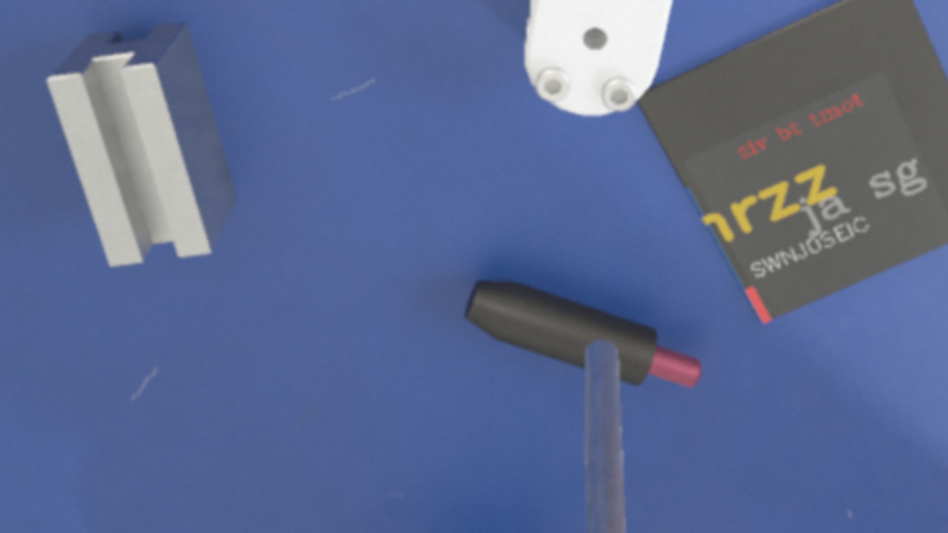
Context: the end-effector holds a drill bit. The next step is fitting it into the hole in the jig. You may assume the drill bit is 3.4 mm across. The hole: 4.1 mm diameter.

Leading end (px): (601, 350)
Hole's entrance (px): (595, 39)
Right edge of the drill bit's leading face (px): (617, 350)
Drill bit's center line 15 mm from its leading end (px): (604, 466)
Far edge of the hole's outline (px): (595, 50)
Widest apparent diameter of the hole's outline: 26 px
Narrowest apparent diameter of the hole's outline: 23 px
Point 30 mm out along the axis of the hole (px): (596, 129)
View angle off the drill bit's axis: 42.8 deg
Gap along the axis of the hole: 77.2 mm
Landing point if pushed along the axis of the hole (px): (596, 39)
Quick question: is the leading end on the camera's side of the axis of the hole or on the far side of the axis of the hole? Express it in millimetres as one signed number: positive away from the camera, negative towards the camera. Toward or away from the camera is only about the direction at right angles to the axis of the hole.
0.0
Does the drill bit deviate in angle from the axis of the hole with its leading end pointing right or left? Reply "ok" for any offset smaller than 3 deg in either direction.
ok
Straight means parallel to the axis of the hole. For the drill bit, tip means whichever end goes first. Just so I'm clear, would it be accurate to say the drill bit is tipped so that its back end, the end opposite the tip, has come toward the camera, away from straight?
No
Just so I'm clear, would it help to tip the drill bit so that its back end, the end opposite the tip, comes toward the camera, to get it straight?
Yes
